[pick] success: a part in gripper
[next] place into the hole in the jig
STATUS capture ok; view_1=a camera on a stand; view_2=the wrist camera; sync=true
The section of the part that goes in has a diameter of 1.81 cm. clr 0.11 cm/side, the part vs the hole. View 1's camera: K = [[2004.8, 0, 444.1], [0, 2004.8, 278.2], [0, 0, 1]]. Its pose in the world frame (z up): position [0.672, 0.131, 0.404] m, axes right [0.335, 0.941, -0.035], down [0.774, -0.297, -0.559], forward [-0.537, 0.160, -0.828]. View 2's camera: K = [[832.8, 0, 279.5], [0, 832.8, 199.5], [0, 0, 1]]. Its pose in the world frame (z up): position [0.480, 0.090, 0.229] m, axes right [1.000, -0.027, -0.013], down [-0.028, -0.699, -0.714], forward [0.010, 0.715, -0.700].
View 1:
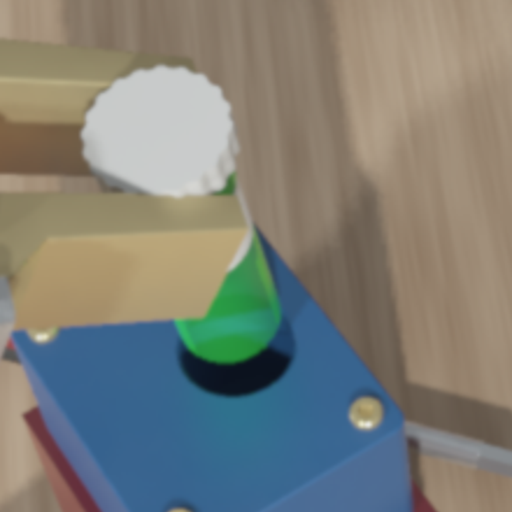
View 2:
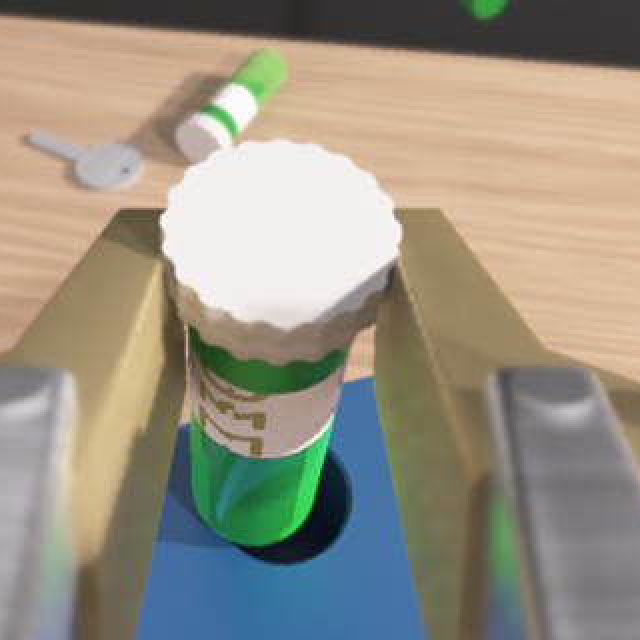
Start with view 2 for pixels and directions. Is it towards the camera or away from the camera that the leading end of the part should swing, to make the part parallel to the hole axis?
towards
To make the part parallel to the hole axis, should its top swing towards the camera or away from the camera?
away
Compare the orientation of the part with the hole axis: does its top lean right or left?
right
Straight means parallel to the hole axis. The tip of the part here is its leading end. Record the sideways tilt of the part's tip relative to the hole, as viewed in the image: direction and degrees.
Left, 4°
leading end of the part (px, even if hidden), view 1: (230, 318)
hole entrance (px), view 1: (237, 345)
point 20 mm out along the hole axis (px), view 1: (222, 281)
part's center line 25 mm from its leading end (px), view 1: (203, 248)
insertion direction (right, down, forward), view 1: [0.04, 0.56, 0.83]
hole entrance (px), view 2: (281, 494)
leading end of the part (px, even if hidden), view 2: (253, 485)
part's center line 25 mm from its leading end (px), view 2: (262, 406)
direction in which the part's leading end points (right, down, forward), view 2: [-0.07, 0.66, 0.75]
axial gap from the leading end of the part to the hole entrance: 2.5 mm
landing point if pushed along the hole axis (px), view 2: (254, 493)
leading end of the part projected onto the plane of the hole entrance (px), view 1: (232, 325)
